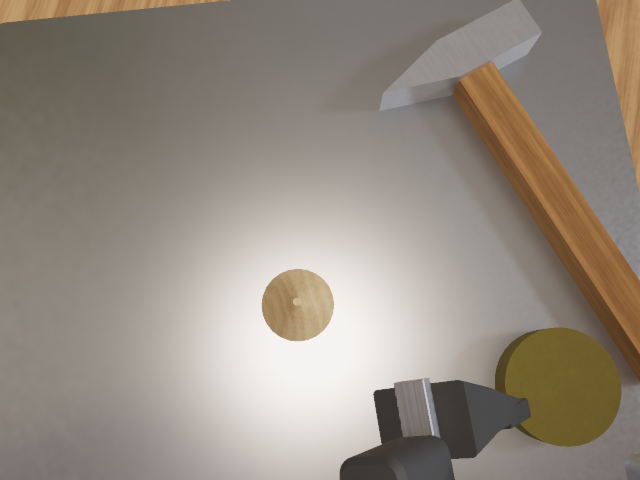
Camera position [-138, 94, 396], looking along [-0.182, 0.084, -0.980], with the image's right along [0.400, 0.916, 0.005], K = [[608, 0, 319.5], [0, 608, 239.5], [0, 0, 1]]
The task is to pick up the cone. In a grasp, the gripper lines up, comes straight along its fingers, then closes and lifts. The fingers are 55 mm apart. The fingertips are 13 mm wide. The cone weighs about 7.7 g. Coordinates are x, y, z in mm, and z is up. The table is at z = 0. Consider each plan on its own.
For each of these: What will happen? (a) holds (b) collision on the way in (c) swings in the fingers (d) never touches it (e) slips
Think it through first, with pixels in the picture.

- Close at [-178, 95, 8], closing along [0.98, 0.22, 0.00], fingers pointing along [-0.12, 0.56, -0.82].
Open fingertips: [268, 269] and [318, 339]
Their height above the table: 8 mm
Way in: clear.
The fingers overlap it by 9 mm from their tips.
They meet a corner or a slope.
That's too steep for friction to hold.
Answer: e

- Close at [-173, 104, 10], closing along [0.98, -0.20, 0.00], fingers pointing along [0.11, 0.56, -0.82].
Open fingertips: [300, 263] and [318, 348]
Their height above the table: 10 mm
Way in: clear.
The fingers overlap it by 13 mm from their tips.
They meet a corner or a slope.
That's too steep for friction to hold.
Answer: e
